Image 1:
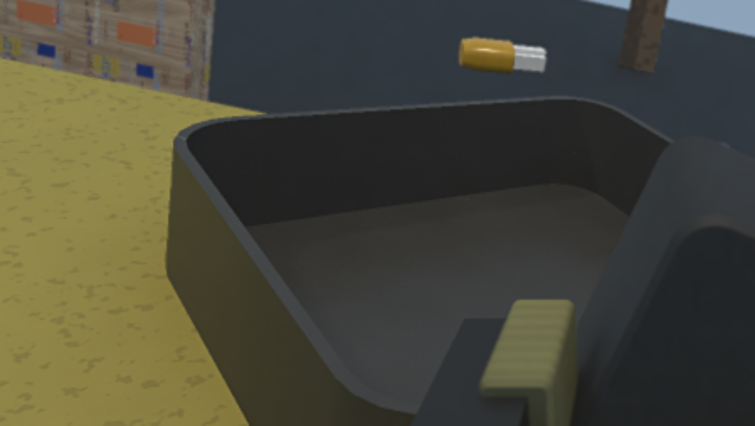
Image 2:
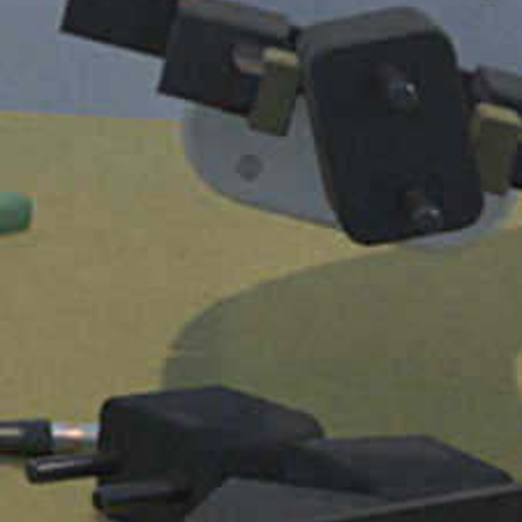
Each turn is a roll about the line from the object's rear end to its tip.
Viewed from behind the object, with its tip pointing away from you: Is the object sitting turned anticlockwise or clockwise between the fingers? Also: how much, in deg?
Clockwise, 25.9°
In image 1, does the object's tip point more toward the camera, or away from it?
Away
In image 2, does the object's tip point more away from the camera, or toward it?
Toward
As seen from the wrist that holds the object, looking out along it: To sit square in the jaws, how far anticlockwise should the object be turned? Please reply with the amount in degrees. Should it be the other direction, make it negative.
25.9
